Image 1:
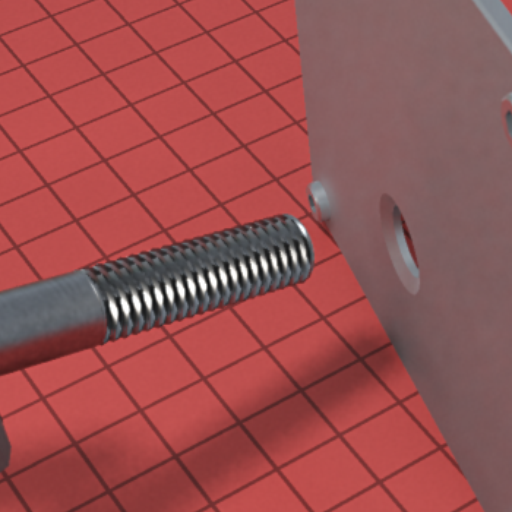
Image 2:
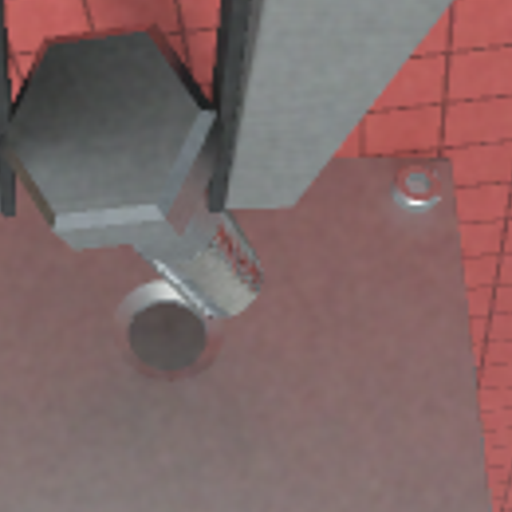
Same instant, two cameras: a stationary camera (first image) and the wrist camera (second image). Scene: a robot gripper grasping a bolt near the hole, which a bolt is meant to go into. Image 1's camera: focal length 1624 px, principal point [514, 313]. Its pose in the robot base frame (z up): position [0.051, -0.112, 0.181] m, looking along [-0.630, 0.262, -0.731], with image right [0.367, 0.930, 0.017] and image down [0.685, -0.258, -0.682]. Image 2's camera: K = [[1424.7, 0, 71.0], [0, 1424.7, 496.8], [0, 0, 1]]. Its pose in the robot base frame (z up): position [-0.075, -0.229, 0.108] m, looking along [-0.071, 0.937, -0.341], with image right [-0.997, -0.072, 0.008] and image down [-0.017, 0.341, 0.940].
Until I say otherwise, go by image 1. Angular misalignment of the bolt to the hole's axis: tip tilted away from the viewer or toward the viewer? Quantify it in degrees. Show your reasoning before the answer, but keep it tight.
If it were straight, the bolt would be seen about 79° from end-on
It's seen about 56° from end-on
Its tail end leans 79 - 56 = 23° toward the viewer, so its tip points away from the viewer
So: 23° away

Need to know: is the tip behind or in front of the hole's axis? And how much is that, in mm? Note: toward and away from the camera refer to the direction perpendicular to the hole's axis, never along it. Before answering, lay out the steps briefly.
Image 1: tip at [293, 247], hole at [399, 244]
Image 2: tip at [221, 278], hole at [168, 330]
Let g be the gap along the axis, d the offset away from image 1's camera, and s the offset downward in image 1
s ≈ -3.6 mm
In image 1 it looks 13.7 mm out along the axis: 0.97 g + 0.24 d = 13.7
In image 2 it looks 7.1 mm out along the axis: 0.45 g + 0.74 d + 0.49 s = 7.1
Solving: g = 13.1 mm, d = 4.0 mm
So: 4.0 mm behind

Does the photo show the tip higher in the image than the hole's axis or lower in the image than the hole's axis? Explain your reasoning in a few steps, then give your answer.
Tip at [293, 247], hole at [399, 244]
Gap along the axis ≈ 13.2 mm
Pushed straight in, it lands at [384, 220]
Its miss has a component of 26.8 px toward the top of the picture
Scale that way ≈ 7.35 px/mm
Offset = 26.8 / 7.35 = 3.6 mm
So: higher
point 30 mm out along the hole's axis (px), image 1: [184, 309]
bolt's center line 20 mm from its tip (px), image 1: [167, 284]
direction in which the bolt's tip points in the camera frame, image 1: [0.72, -0.26, 0.65]
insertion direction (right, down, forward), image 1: [0.91, -0.30, 0.30]
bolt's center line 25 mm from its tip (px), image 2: [184, 230]
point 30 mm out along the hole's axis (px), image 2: [190, 204]
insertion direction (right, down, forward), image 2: [-0.01, 0.34, 0.94]
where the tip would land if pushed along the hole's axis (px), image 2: [210, 328]
